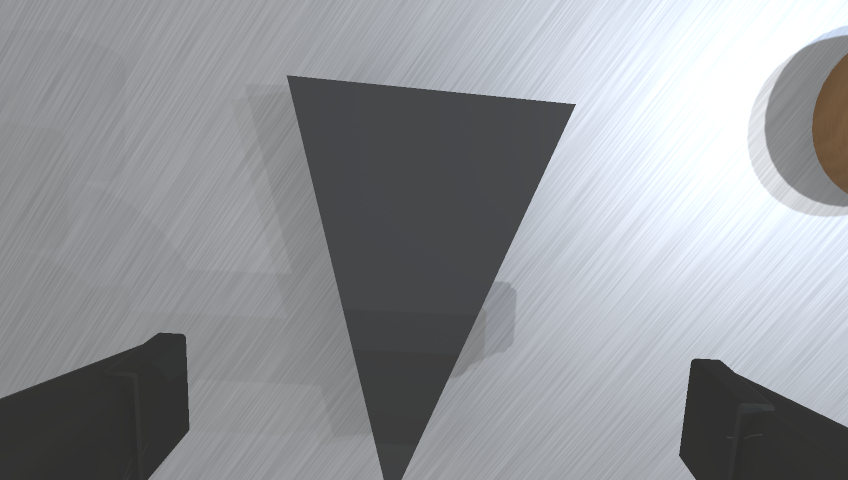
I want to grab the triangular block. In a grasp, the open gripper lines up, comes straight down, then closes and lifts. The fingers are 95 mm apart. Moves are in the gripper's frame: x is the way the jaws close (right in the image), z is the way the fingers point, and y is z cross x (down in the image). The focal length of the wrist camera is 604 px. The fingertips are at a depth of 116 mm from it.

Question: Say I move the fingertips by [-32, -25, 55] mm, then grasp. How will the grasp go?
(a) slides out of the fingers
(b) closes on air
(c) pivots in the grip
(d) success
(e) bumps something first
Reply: e

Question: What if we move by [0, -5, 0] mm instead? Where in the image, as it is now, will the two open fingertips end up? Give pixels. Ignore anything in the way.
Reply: [187, 358] and [687, 382]

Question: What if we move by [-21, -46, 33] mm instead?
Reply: [152, 136] and [561, 152]

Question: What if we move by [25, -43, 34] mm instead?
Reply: [348, 157] and [758, 173]

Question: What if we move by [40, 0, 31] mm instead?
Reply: [405, 338] and [804, 357]

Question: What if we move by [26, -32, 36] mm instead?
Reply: [352, 203] and [751, 220]
